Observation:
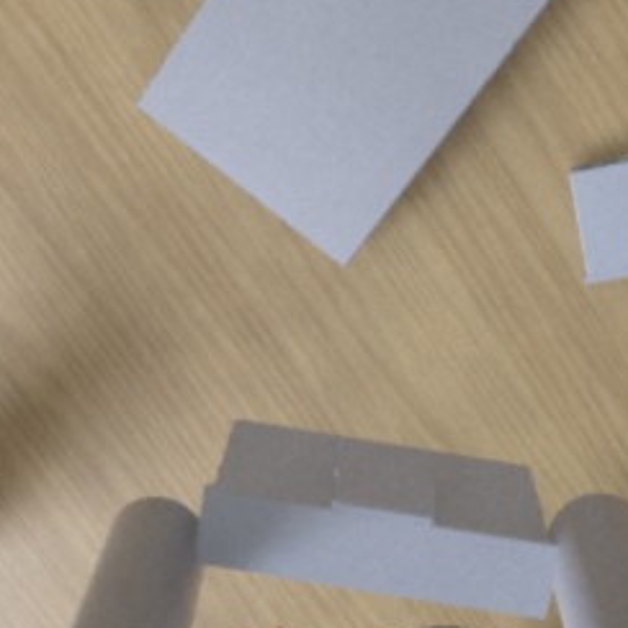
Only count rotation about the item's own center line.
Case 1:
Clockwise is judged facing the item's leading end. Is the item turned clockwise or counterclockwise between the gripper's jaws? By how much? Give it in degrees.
counterclockwise, 10°

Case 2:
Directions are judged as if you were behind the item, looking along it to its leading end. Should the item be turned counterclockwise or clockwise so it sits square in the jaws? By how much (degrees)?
counterclockwise, 10°

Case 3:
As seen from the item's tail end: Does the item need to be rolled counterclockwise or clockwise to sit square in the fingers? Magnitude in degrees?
counterclockwise, 10°
